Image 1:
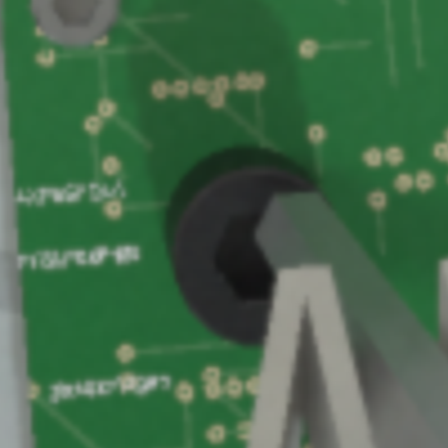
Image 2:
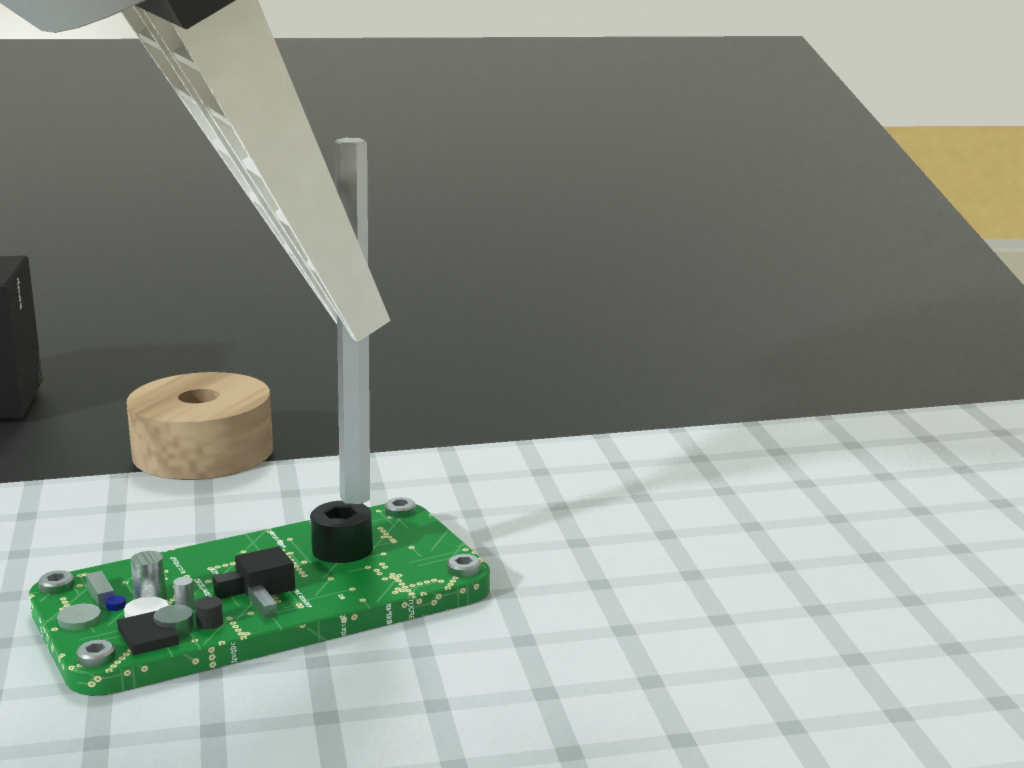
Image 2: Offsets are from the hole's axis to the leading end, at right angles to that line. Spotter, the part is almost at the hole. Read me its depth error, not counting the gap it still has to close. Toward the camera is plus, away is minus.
+1.5 mm

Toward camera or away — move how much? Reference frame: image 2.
1.5 mm away from the camera.

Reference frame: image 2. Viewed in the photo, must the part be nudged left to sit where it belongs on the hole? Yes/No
Yes

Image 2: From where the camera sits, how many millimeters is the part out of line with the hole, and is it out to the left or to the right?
2.9 mm, to the right

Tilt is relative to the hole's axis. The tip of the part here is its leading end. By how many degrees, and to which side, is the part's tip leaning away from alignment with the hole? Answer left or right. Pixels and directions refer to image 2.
1.8 degrees, left

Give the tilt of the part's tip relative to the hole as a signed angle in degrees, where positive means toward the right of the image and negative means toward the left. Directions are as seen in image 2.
-1.8°
